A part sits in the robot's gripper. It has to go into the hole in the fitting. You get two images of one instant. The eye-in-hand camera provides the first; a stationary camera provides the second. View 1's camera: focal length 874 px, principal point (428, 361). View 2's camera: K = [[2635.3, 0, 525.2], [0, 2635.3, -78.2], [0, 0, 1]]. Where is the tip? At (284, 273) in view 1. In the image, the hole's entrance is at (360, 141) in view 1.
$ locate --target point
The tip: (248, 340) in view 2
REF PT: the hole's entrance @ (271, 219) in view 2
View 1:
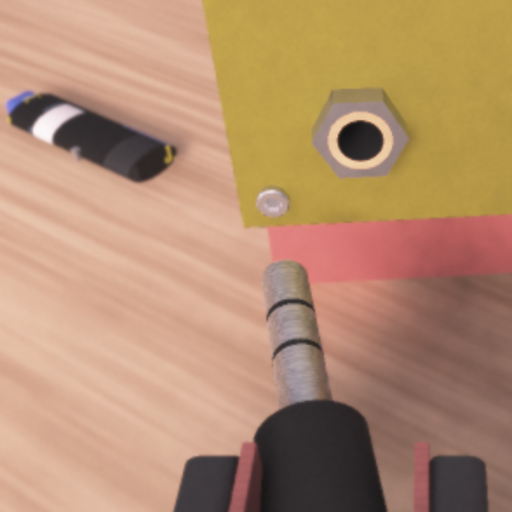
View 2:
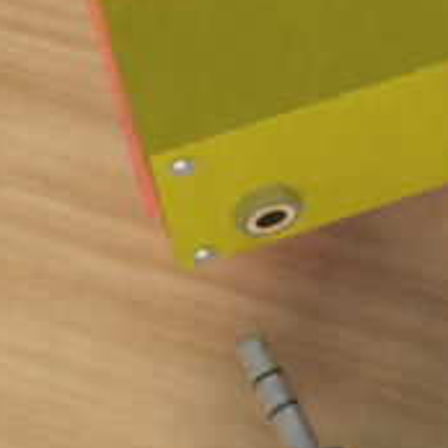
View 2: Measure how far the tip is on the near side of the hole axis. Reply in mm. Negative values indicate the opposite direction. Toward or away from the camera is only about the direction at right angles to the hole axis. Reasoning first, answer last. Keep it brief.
View 2: tip at (248, 340), hole at (271, 219)
View 1: tip at (284, 273), hole at (360, 141)
Let g be the gap along the axis, d the offset away from view 2's camera, and s the offset to the right in view 2
s ≈ -12.0 mm
In view 2 it looks 21.0 mm out along the axis: 0.89 g + 0.46 d + 0.01 s = 21.0
In view 1 it looks 17.2 mm out along the axis: 0.51 g + 0.86 d - 0.05 s = 17.2
Solving: g = 19.8 mm, d = 7.5 mm
Answer: -7.5
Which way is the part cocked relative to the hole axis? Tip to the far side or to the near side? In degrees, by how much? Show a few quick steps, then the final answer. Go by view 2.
Tip at (248, 340)
20 mm back along its center line: (291, 424)
If it were straight, that would be at (279, 429)
The difference has a component of 0.6 px to the far side
At about 2.05 px/mm, that's 0.6 / 2.05 = 0.3 mm
Its rear end leans asin(0.3 / 20) = 1° that way, so its tip points to the near side
Answer: near side, 1 deg
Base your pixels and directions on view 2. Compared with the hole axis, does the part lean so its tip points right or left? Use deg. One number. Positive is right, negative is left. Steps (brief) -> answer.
Tip at (248, 340)
20 mm back along its center line: (291, 424)
If it were straight, that would be at (279, 429)
The difference has a component of 13.8 px right
At about 5.22 px/mm, that's 13.8 / 5.22 = 2.6 mm
Its rear end leans asin(2.6 / 20) = 7° that way, so its tip points left
Answer: -7
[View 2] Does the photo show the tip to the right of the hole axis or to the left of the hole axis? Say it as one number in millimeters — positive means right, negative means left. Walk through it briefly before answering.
Tip at (248, 340), hole at (271, 219)
Gap along the axis ≈ 19.9 mm
Pushed straight in, it lands at (220, 255)
Its miss has a component of 60.2 px left
Scale that way ≈ 5.03 px/mm
Offset = 60.2 / 5.03 = 12.0 mm
Answer: -12.0
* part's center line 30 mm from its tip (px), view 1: (311, 439)
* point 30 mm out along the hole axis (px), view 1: (368, 269)
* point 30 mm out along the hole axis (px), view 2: (317, 348)
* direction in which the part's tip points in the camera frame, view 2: [-0.47, -0.74, 0.48]
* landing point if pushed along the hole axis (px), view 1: (287, 191)
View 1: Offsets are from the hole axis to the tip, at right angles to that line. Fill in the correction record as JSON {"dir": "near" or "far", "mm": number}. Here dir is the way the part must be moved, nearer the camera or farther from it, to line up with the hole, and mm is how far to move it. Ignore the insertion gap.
{"dir": "near", "mm": 9.0}
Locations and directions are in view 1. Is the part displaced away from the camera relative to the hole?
Yes
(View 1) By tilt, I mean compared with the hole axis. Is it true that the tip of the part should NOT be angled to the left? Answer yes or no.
yes
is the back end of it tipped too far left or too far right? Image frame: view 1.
right
